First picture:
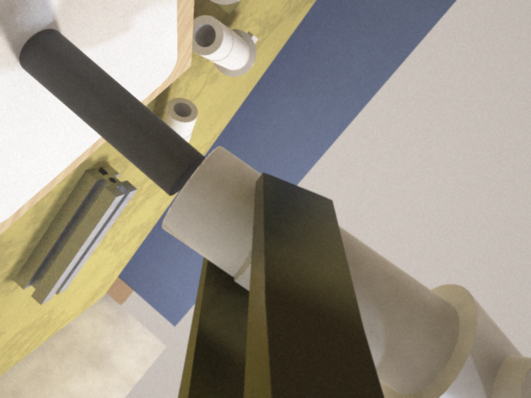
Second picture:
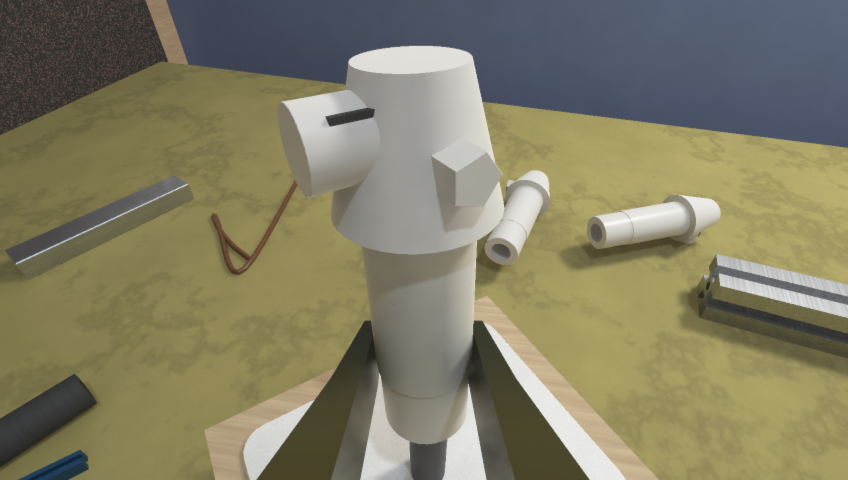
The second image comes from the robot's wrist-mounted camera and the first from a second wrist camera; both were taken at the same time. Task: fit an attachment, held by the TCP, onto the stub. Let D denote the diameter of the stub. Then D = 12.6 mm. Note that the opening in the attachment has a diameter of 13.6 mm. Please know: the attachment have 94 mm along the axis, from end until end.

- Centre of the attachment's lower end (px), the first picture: [191, 186]
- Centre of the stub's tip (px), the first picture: [187, 176]
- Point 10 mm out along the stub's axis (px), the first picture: [218, 203]
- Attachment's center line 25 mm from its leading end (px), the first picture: [279, 247]
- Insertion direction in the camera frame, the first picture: [-0.76, -0.65, 0.04]
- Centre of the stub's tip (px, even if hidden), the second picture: [428, 403]
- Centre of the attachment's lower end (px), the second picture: [426, 406]
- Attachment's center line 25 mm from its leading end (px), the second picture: [423, 346]
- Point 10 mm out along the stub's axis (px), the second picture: [429, 385]
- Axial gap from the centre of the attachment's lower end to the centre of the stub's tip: 3 mm
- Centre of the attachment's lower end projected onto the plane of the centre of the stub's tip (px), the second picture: [426, 411]
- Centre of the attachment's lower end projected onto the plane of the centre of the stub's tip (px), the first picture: [182, 178]
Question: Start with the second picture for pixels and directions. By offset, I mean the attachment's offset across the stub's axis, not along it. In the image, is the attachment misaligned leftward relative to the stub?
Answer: Yes
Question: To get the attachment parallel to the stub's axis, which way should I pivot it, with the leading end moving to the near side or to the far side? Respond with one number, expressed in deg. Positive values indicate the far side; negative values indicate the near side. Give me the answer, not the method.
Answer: 7
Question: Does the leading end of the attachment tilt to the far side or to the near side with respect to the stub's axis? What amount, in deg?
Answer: 7° to the near side
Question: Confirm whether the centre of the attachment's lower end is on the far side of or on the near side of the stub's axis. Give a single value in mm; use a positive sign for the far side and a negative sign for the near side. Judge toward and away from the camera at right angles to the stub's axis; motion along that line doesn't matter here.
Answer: -2
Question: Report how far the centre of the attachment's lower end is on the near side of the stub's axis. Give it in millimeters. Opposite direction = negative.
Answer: 2
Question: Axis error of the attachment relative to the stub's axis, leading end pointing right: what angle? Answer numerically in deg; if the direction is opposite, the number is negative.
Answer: 2
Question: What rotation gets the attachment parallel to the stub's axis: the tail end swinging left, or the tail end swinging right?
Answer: Right
